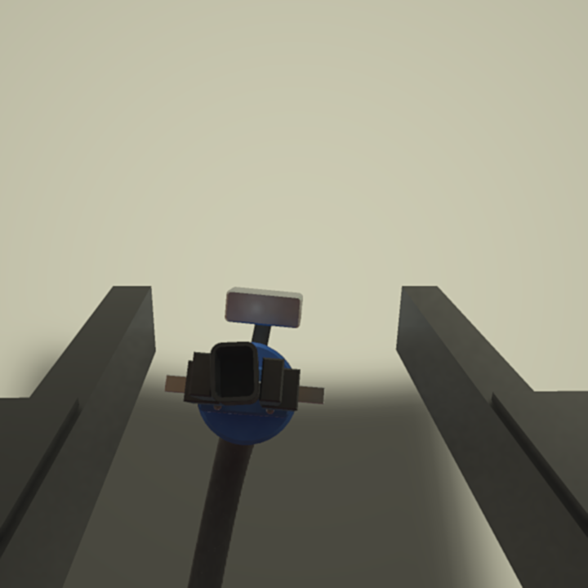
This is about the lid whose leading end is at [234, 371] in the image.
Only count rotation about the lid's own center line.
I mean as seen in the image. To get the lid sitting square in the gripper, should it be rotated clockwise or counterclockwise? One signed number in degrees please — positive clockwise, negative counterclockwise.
+7.2
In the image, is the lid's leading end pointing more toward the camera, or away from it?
toward
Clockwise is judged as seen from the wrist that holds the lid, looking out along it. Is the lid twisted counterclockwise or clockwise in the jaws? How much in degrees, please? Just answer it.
clockwise, 7.2 degrees
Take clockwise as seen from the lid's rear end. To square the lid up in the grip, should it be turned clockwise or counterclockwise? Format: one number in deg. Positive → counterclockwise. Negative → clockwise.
+7.2
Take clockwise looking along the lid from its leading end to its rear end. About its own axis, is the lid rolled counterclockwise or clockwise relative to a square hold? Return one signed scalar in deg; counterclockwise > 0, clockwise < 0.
+7.2
